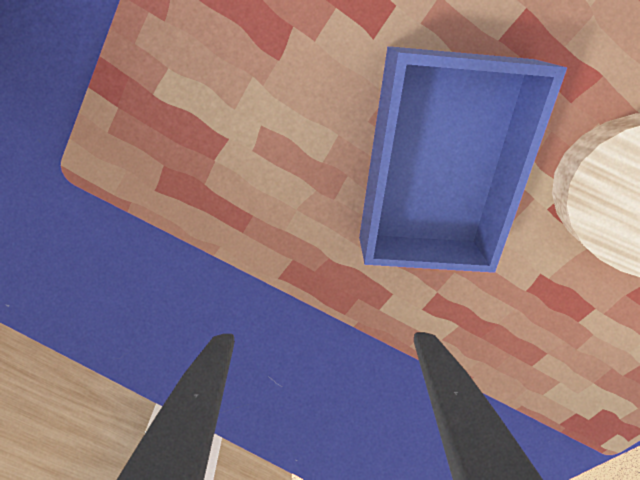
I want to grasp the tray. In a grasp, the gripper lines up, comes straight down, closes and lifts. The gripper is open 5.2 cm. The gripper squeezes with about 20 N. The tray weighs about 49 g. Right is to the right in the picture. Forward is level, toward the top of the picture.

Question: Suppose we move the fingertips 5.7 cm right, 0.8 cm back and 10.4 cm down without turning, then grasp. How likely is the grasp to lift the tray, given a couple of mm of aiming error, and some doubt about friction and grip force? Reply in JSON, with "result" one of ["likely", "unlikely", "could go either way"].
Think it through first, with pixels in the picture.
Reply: Open fingertips: [378, 208] and [478, 208]
Their height above the table: 1.5 cm
Way in: a finger hits the tray at [375, 217].
Answer: {"result": "unlikely"}

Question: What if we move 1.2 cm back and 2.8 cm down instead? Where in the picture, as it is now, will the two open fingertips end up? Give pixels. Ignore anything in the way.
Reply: [250, 308] and [393, 307]

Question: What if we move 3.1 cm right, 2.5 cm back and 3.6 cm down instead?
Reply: [333, 320] and [464, 319]
